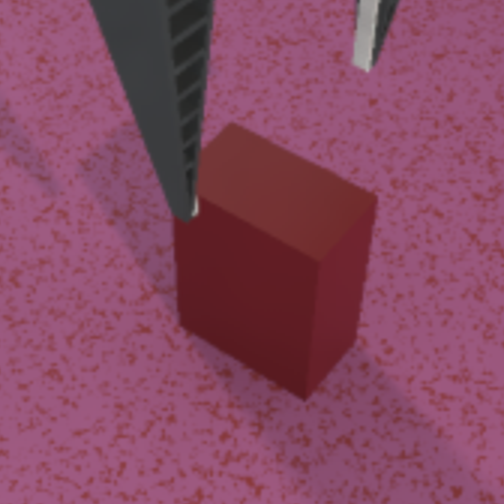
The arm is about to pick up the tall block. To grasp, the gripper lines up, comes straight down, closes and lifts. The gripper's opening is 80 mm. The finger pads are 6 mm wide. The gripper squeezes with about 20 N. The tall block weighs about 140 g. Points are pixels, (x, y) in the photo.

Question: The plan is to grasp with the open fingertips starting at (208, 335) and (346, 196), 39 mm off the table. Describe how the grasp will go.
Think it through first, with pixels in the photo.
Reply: Way in: clear.
The fingers overlap it by 40 mm from their tips.
Width at the pads: 32 mm
Once gripped, the pads press on it head-on.
Weight: about 140 g
Center of mass: (269, 266), 2 mm horizontally from the middle of where it's gripped
The pads can hold that.
Answer: It's held firmly, and lifts cleanly.
